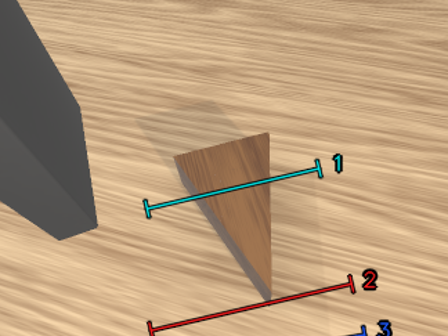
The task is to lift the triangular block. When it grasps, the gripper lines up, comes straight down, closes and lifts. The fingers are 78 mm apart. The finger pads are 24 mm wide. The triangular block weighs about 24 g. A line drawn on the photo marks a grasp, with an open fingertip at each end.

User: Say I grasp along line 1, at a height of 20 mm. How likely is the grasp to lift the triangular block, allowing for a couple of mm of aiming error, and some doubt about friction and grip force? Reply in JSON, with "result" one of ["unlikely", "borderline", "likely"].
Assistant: {"result": "likely"}
